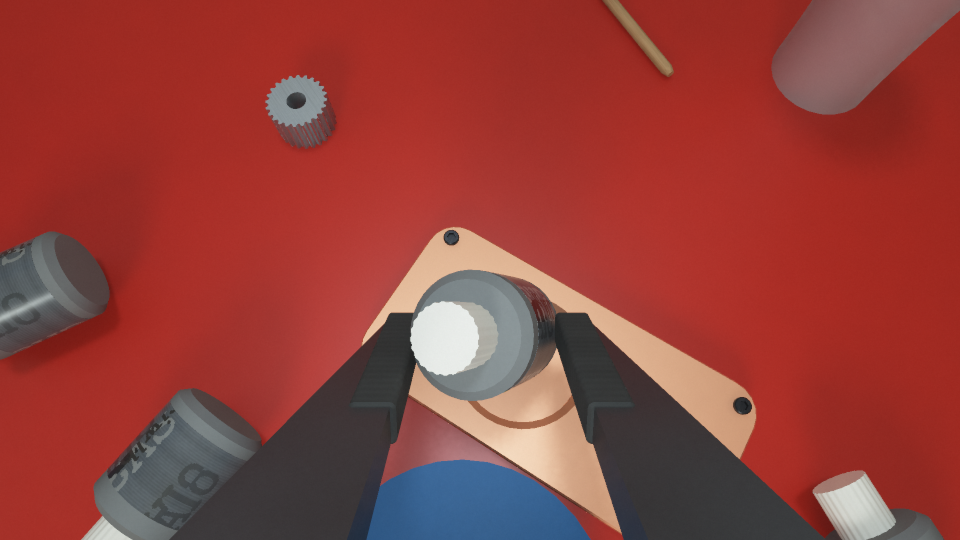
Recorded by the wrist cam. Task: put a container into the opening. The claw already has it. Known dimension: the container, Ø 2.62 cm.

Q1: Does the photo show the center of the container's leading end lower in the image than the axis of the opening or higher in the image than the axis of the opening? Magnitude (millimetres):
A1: Higher, 3.5 mm
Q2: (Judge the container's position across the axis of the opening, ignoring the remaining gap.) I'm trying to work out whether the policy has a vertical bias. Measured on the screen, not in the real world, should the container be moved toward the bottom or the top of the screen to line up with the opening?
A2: Bottom
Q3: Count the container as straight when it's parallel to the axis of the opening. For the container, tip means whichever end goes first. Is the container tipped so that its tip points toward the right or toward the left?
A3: Its tip points toward the right.
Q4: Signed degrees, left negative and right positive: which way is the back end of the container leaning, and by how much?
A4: -18°
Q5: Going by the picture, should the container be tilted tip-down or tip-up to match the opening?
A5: tip-down
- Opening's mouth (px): (521, 359)
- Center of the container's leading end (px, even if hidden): (508, 329)
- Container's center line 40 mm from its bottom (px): (450, 337)
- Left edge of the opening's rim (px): (461, 359)
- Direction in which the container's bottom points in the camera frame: [0.31, 0.06, 0.95]
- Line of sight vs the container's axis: 15 degrees
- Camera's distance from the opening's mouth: 16.4 cm
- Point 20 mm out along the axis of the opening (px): (527, 344)
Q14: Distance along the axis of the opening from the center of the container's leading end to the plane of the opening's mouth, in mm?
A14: Can't tell exactly when looking along the axis: about 9 to 26 mm. A look from the side would help.
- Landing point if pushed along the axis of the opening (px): (505, 346)
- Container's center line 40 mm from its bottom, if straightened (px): (518, 278)
